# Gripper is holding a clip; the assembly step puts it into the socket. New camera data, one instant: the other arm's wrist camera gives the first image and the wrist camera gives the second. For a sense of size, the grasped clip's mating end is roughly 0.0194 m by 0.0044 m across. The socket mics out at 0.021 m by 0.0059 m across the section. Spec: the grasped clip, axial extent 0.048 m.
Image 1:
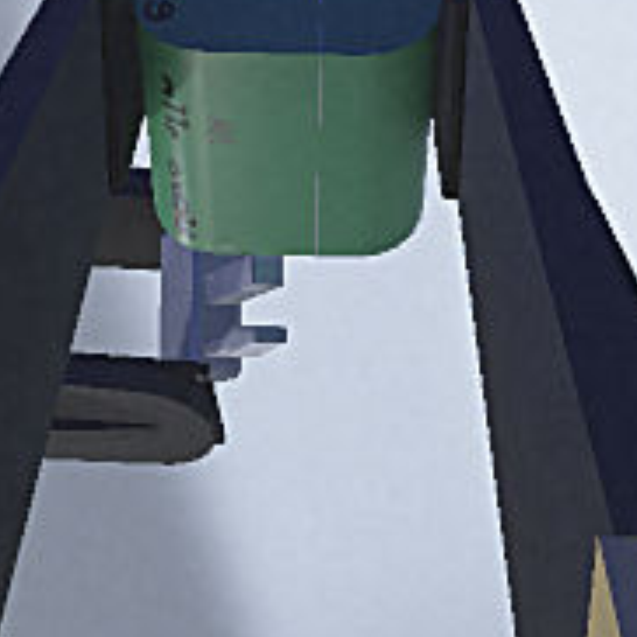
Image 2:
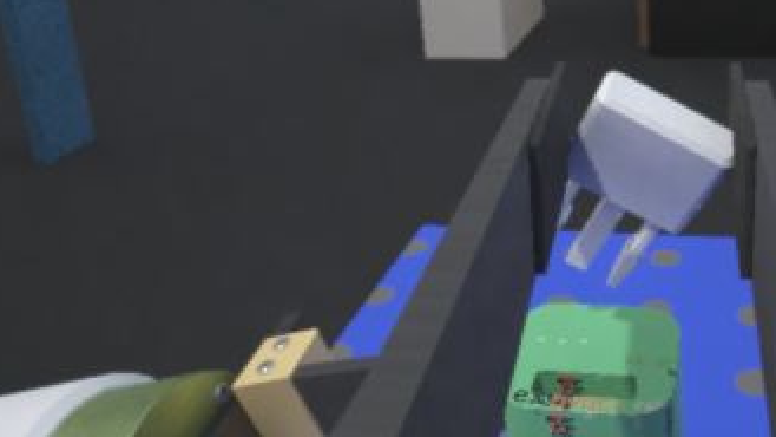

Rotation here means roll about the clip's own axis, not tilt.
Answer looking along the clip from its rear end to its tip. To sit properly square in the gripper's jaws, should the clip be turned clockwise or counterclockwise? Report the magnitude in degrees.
Counterclockwise, 17.0°
